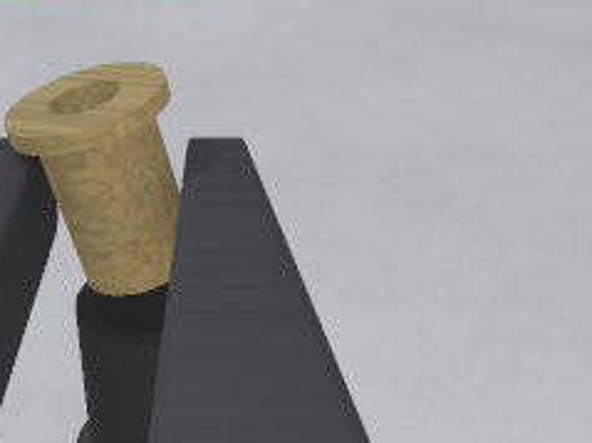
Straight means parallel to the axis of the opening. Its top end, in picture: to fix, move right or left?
right
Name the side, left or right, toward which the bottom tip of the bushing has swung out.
right
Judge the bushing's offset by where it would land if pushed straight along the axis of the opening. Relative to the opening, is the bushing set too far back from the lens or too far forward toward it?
Too far back from the lens, 1.0 mm.
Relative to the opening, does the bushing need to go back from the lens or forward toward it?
Forward toward the lens, 1.0 mm.
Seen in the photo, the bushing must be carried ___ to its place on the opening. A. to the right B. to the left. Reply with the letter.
A
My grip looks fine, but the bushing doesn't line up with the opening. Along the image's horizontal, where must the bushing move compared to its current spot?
To the right of it.
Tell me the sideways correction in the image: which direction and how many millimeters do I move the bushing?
Right, 0.7 mm
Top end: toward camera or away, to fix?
toward
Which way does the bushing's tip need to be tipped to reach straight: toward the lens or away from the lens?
Away from the lens, by 3.0°.
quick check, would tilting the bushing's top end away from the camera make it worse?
yes
